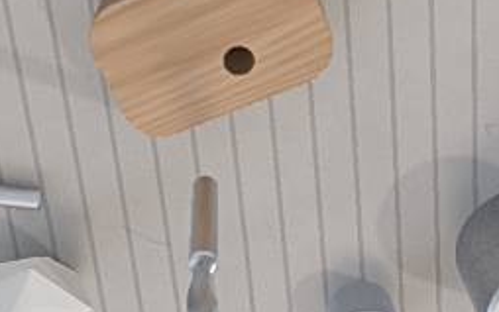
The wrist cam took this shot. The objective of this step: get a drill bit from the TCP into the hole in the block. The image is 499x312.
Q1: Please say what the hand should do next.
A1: Shift the drill bit 7.7 mm to the right and 26.2 mm nearer to the camera. Then guide it straight in.
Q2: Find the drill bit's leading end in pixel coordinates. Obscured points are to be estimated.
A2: (205, 185)
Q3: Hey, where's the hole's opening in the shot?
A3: (238, 60)
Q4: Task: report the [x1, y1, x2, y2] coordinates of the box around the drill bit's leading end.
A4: [195, 176, 215, 194]
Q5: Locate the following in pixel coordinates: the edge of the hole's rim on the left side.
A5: (222, 61)
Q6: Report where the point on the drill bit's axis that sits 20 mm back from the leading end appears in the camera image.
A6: (204, 236)
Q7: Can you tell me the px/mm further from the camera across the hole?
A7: 4.2
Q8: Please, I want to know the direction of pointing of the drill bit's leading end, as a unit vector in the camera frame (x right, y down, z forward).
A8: [0.00, -0.35, 0.94]
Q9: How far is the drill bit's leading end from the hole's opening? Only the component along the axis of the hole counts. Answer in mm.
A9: 8.8 mm
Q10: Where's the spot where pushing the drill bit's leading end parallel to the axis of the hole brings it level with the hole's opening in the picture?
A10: (205, 166)
